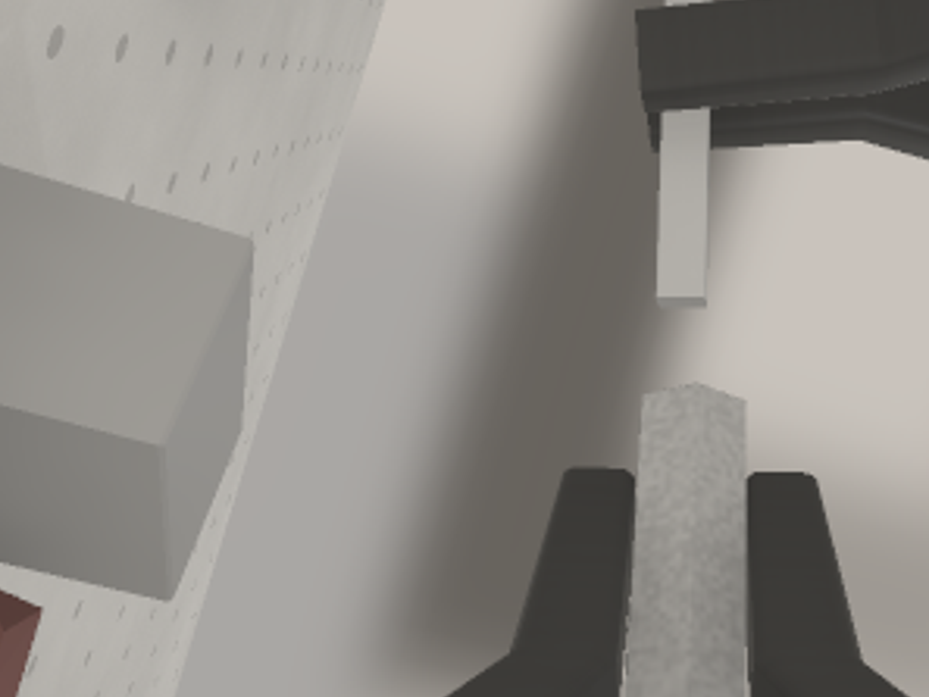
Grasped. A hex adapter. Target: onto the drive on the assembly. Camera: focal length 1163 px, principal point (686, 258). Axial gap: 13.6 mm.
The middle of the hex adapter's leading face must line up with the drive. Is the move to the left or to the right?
left

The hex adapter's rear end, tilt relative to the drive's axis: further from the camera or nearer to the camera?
nearer

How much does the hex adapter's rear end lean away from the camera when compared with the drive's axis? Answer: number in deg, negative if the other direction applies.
-21
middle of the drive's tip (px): (681, 302)
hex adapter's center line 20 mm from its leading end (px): (687, 562)
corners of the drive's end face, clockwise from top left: (655, 296), (705, 297), (707, 308), (658, 307)
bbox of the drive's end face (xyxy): [655, 296, 707, 308]
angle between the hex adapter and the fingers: 30°
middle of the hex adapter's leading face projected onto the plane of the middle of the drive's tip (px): (694, 305)
